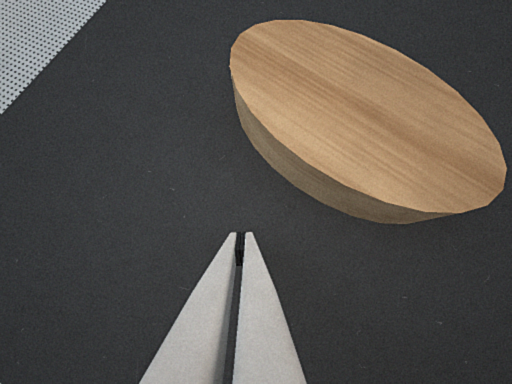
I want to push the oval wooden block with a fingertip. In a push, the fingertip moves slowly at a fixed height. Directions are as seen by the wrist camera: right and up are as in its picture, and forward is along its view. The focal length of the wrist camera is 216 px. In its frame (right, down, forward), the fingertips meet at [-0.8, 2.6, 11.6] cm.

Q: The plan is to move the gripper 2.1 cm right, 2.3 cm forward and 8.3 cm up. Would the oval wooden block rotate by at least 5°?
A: Yes.

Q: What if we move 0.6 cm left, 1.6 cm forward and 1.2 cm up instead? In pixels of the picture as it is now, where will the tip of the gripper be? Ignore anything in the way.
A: [233, 213]

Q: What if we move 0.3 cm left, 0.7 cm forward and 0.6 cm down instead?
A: [238, 247]

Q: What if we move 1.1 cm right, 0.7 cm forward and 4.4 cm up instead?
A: [262, 160]

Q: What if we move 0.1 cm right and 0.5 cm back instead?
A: [243, 241]

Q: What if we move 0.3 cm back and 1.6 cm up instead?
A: [241, 210]

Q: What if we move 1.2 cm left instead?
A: [219, 239]
